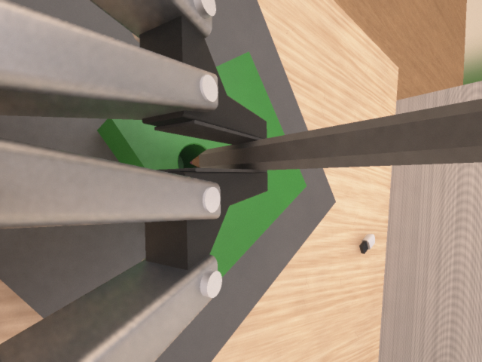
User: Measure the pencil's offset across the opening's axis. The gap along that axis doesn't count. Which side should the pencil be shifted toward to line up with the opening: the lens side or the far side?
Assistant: the far side
